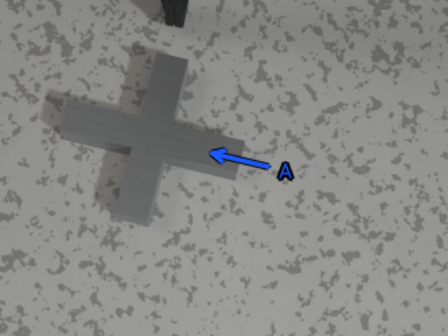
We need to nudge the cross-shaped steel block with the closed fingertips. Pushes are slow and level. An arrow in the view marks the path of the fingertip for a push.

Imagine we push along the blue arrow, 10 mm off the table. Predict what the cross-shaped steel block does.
It slides along with almost no turn.
